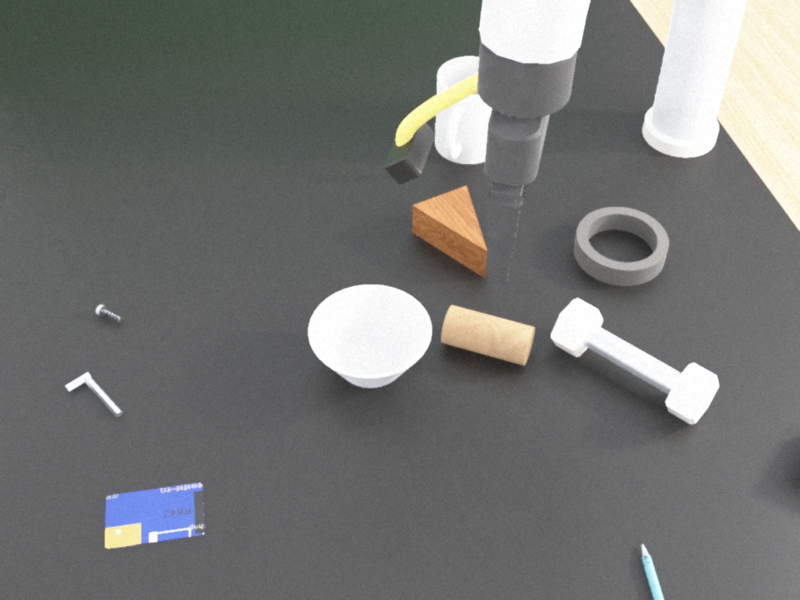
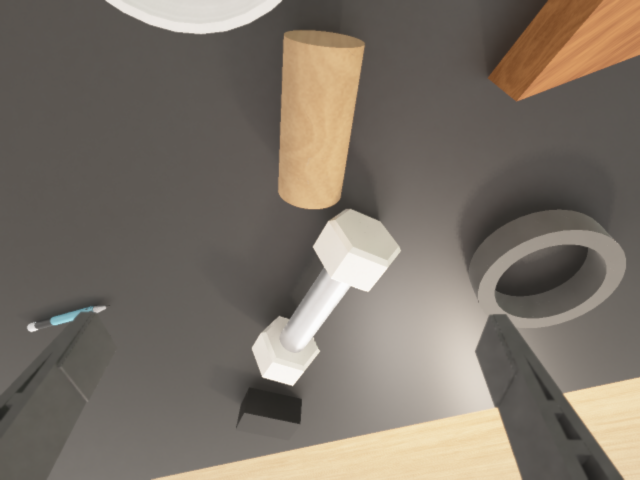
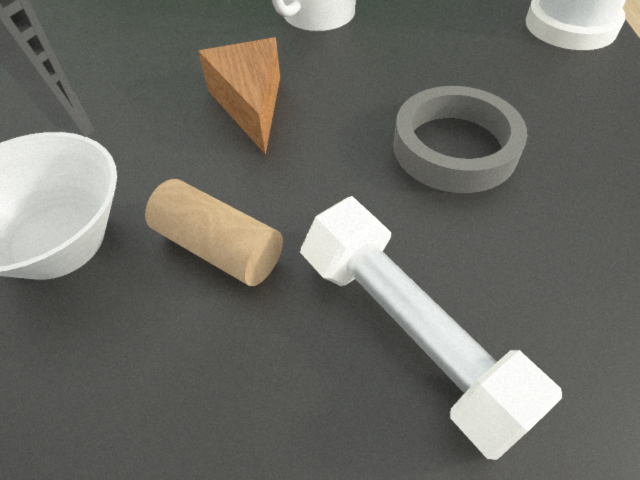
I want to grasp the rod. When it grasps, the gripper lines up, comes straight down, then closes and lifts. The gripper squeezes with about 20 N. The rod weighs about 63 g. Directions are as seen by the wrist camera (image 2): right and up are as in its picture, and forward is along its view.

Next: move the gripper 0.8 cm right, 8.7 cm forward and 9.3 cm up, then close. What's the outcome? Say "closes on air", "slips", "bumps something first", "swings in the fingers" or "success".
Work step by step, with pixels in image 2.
Open fingertips: [218, 112] and [422, 110]
Their height above the table: 3.0 cm
Way in: clear.
The fingers overlap it by 1.0 cm from their tips.
They meet a corner or a slope.
That's too steep for friction to hold.
Answer: slips
